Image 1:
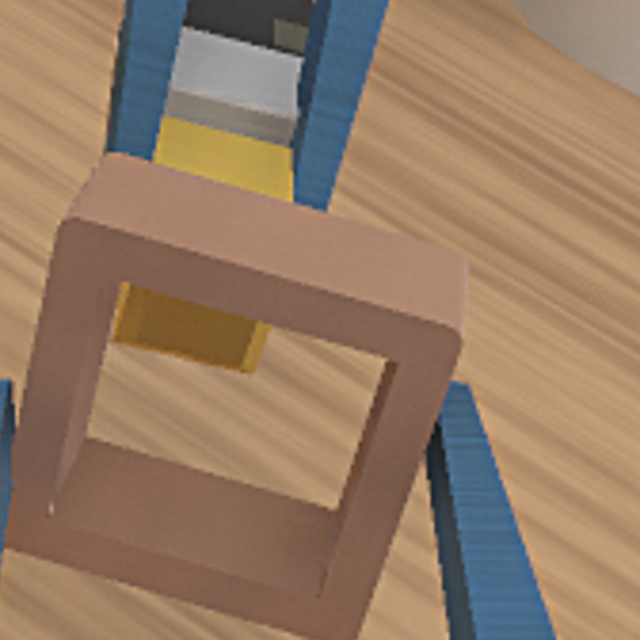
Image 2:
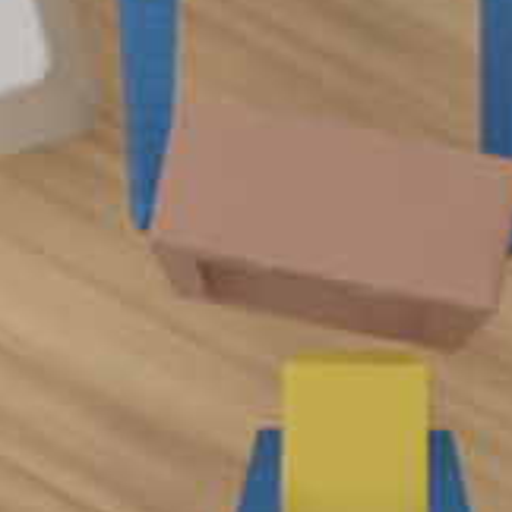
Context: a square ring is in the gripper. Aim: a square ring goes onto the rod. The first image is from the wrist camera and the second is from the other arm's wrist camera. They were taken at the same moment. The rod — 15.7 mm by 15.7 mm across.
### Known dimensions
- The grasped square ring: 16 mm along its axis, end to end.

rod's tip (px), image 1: (203, 311)
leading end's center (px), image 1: (241, 363)
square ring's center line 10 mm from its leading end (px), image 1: (225, 411)
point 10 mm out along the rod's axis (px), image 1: (201, 367)
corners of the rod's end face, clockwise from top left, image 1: (163, 251), (273, 278), (241, 367), (134, 342)
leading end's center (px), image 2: (318, 304)
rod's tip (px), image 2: (355, 360)
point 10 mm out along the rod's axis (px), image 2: (356, 276)
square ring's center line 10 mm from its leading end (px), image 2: (335, 221)
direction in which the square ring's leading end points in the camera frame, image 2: [-0.20, 0.98, -0.05]
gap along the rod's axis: 6.7 mm
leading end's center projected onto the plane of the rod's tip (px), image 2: (317, 360)
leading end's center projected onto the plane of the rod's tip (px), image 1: (241, 325)

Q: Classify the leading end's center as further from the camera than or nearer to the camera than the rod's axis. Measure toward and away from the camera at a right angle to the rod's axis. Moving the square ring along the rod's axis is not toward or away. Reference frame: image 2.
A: further

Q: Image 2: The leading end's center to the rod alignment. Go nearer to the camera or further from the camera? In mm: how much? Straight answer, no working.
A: nearer, 0.8 mm

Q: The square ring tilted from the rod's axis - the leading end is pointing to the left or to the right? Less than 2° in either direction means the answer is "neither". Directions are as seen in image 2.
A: left

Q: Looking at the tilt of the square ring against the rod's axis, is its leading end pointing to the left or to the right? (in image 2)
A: left

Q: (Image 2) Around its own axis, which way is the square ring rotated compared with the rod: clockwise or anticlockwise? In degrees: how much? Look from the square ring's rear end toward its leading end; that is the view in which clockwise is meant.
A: anticlockwise, 3°

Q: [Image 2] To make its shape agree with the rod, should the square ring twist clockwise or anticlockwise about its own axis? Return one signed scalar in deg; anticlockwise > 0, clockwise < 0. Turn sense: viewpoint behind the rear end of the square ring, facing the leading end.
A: -3

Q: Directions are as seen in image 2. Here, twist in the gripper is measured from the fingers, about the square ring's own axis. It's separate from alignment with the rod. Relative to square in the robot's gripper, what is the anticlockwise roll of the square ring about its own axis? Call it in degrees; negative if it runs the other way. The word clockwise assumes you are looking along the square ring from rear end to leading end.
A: -13

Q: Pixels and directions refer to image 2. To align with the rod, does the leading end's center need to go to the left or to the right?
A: right

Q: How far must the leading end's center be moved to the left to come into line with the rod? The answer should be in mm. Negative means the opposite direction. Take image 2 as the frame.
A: -4.3

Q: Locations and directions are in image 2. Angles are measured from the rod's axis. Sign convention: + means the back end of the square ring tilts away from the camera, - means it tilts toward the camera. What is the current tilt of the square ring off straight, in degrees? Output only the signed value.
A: -5

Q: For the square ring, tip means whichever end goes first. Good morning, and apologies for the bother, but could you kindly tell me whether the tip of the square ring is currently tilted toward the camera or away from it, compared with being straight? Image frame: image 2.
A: Away

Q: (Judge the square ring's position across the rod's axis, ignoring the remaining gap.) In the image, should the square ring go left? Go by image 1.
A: Yes

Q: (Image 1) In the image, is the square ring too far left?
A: No

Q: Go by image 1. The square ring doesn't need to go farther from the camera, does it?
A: No, it doesn't.

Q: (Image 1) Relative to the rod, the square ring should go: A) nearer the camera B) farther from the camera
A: A
